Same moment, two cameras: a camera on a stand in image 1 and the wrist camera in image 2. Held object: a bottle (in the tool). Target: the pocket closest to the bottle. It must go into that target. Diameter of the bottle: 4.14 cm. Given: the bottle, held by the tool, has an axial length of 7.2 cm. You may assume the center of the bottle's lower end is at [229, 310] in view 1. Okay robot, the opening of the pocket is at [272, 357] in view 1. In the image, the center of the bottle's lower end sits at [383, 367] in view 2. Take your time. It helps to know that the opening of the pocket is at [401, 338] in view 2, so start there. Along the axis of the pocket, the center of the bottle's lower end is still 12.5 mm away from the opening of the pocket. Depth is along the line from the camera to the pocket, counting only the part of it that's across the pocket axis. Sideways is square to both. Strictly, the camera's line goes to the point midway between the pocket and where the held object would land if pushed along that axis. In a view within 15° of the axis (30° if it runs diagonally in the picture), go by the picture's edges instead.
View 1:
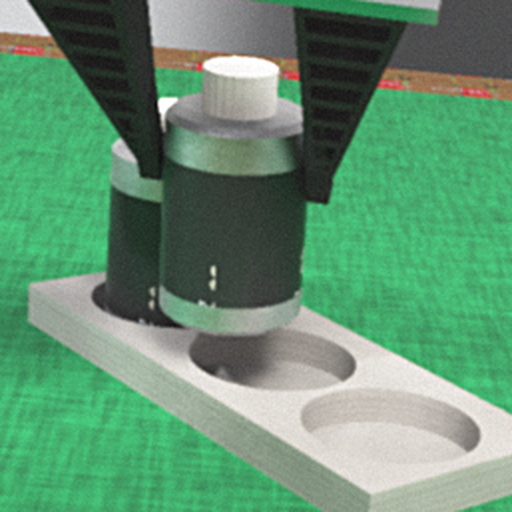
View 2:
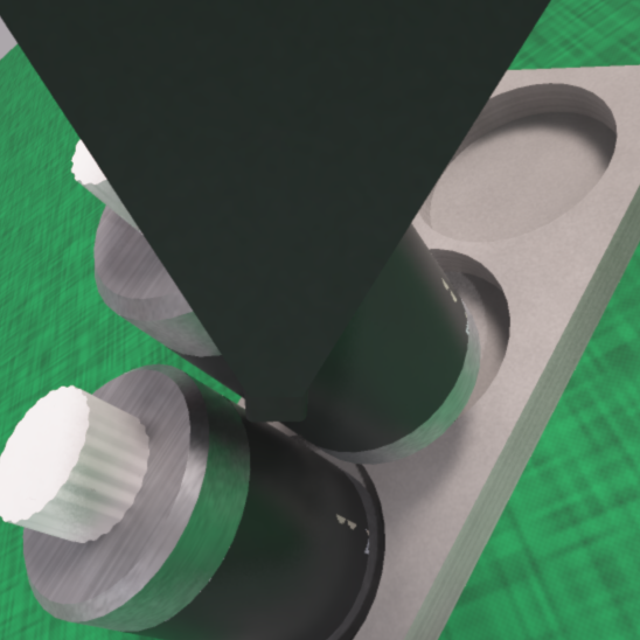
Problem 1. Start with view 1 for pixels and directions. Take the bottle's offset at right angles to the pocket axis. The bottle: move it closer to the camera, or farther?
Closer

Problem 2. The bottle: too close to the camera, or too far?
Too far

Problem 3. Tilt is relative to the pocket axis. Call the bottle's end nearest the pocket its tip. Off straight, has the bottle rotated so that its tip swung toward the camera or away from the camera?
Away from the camera

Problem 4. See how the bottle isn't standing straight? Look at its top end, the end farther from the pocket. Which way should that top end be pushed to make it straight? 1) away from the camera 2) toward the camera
1

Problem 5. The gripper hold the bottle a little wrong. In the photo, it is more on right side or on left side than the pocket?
Left side

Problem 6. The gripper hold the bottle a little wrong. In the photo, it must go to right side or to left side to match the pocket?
Right side

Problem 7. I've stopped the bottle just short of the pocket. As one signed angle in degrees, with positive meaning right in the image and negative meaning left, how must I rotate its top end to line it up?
1.8°

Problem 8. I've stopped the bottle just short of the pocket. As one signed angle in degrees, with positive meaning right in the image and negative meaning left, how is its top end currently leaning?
-1.8°
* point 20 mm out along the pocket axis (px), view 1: [278, 293]
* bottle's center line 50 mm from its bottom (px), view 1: [237, 145]
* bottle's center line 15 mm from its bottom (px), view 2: [349, 333]
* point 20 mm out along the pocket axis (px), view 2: [359, 295]
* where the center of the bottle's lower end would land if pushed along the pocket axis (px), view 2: [409, 391]
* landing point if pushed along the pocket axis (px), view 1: [226, 350]
